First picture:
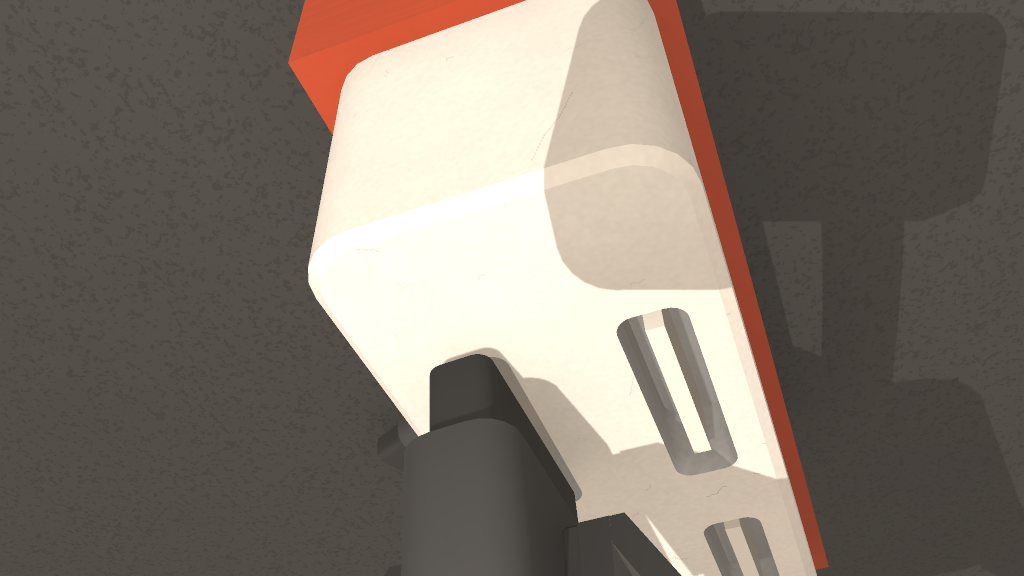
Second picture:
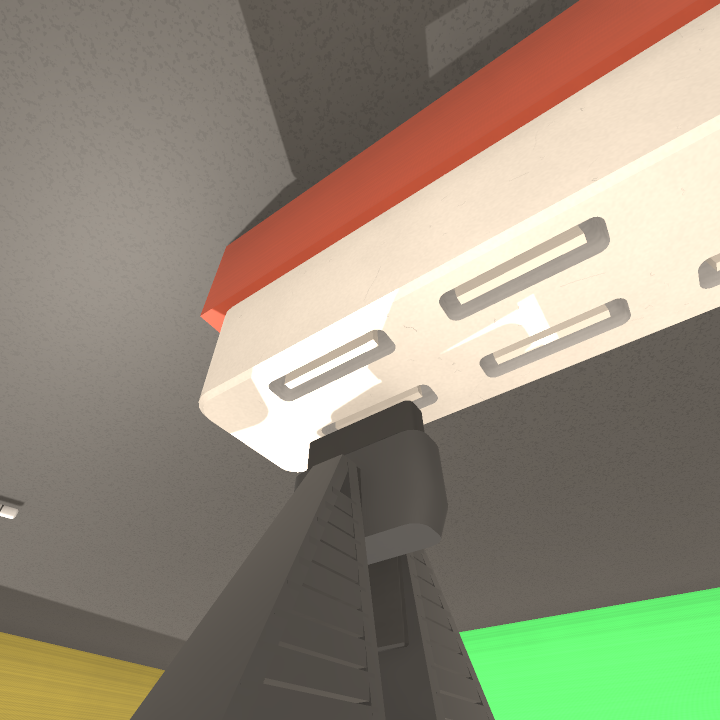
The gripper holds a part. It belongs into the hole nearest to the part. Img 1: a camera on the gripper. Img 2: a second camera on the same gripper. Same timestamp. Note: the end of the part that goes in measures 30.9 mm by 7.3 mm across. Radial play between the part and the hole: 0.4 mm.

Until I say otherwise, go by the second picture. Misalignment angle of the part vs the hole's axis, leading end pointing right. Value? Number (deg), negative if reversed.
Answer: +1
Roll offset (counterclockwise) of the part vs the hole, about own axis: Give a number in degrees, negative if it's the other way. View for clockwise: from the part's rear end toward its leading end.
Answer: +1
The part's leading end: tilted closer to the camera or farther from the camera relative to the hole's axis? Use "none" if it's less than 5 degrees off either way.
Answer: none
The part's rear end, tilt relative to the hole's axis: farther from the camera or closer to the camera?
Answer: Closer
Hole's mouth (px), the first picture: (517, 440)
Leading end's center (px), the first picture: (507, 438)
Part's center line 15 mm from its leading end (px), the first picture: (516, 551)
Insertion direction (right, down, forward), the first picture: [-0.03, -0.70, 0.72]
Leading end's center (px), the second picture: (363, 429)
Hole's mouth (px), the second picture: (377, 415)
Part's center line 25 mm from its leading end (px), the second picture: (364, 523)
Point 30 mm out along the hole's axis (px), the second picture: (386, 530)
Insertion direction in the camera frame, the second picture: [-0.03, -0.70, 0.72]
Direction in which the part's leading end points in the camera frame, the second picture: [0.00, -0.67, 0.74]
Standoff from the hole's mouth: 3 mm
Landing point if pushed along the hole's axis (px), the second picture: (363, 420)
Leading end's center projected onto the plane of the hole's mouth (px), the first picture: (507, 420)
